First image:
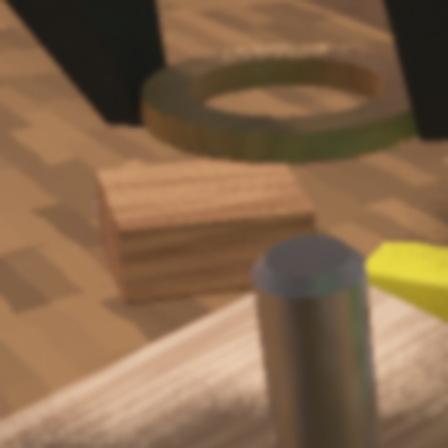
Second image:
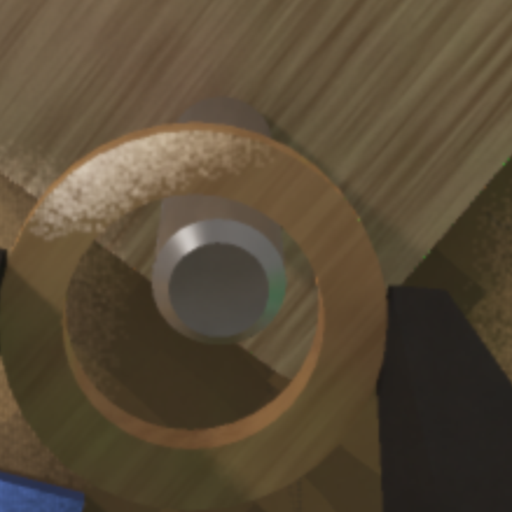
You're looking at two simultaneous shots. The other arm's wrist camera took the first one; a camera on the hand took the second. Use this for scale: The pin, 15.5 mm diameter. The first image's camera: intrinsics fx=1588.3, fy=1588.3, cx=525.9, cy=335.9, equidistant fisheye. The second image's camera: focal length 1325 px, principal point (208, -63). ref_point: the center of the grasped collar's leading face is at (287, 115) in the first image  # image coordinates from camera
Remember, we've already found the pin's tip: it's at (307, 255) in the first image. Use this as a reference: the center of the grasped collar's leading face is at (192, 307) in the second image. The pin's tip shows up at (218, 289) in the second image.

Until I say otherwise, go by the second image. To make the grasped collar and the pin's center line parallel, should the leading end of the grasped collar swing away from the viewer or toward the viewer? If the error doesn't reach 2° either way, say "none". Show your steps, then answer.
Leading end at (192, 307)
10 mm back along its center line: (195, 345)
If it were straight, that would be at (189, 355)
The difference has a component of 10.3 px toward the viewer
At about 10.0 px/mm, that's 10.3 / 10.0 = 1.0 mm
Its rear end leans asin(1.0 / 10) = 6° that way, so its leading end points away from the viewer
Final answer: toward
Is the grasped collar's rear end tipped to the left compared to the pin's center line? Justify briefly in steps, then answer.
Leading end at (192, 307)
10 mm back along its center line: (195, 345)
If it were straight, that would be at (189, 355)
The difference has a component of 5.1 px to the right
At about 10.77 px/mm, that's 5.1 / 10.77 = 0.5 mm
Its rear end leans asin(0.5 / 10) = 3° that way, so its leading end points to the left
Final answer: no
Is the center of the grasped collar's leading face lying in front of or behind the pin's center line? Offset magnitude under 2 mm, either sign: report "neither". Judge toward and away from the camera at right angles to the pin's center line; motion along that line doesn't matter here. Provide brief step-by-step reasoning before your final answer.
The second image: leading end at (192, 307), pin at (218, 289)
The first image: leading end at (287, 115), pin at (307, 255)
Let g be the gap along the axis, d the offset away from the second image's camera, and s the offset to the right in the second image
s ≈ -2.7 mm
In the second image it looks 1.8 mm out along the axis: 0.42 g + 0.91 d + 0.02 s = 1.8
In the first image it looks 18.6 mm out along the axis: 0.88 g - 0.46 d - 0.14 s = 18.6
Solving: g = 17.5 mm, d = -6.1 mm
Final answer: in front
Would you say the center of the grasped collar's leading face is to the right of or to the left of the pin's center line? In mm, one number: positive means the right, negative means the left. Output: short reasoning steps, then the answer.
Leading end at (192, 307), pin at (218, 289)
Gap along the axis ≈ 17.5 mm
Pushed straight on, it lands at (196, 238)
Its miss has a component of 24.0 px to the left
Scale that way ≈ 8.79 px/mm
Offset = 24.0 / 8.79 = 2.7 mm
Final answer: -2.7
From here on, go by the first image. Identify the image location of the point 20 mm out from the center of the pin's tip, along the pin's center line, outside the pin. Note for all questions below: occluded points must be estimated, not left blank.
(293, 117)
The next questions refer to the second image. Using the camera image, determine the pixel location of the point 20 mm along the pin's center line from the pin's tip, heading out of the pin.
(217, 376)
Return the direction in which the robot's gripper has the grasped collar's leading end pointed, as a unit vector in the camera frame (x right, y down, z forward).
[-0.04, -0.07, 1.00]
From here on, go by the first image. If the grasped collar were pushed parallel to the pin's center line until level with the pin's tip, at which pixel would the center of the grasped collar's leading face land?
(299, 233)
